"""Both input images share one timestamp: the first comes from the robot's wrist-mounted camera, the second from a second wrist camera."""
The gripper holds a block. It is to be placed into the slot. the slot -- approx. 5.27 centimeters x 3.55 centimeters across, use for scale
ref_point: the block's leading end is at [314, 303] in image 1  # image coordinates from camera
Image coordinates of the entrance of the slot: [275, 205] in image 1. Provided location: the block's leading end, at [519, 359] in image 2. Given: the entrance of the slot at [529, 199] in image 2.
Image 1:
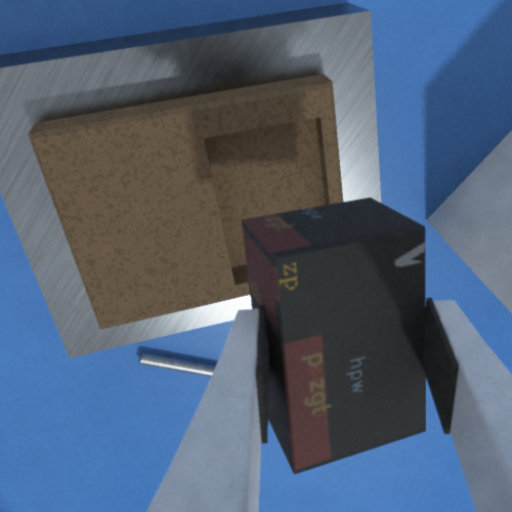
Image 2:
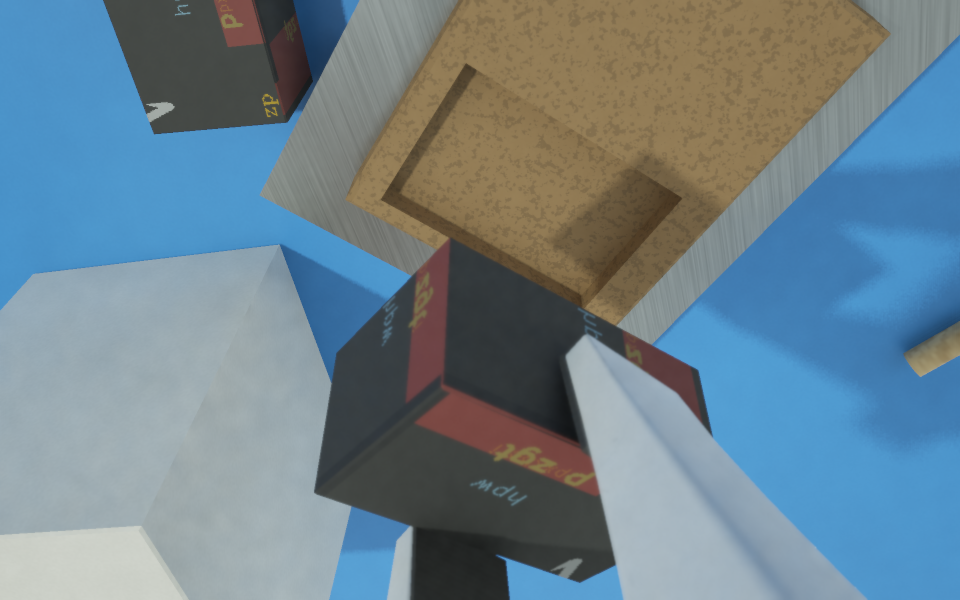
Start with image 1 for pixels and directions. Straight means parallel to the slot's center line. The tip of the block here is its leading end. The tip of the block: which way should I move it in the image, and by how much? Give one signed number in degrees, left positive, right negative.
-9.8°

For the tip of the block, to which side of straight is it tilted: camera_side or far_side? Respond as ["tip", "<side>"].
["tip", "far_side"]

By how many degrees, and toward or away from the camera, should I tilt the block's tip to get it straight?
6.9 degrees, toward the camera.

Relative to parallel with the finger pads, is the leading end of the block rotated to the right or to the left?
left

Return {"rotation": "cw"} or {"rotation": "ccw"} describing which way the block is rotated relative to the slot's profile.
{"rotation": "cw"}

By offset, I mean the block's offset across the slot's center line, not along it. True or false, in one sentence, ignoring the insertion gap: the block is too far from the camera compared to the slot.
True, it is too far from the camera.

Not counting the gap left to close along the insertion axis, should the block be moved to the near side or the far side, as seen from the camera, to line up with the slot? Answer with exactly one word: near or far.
near
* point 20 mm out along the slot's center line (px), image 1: [287, 234]
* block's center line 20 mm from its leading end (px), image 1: [348, 343]
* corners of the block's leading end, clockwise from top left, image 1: [240, 219], [369, 196], [376, 373], [262, 406]
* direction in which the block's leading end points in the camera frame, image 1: [-0.35, -0.27, 0.90]
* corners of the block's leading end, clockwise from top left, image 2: [450, 235], [698, 368], [569, 450], [336, 351]
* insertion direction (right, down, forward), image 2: [0.06, -0.59, 0.81]
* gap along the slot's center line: 53.0 mm
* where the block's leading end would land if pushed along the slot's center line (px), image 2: [525, 196]
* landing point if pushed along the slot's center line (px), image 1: [275, 209]

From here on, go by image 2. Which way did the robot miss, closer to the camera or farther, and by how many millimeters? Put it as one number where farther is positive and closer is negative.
-0.6 mm
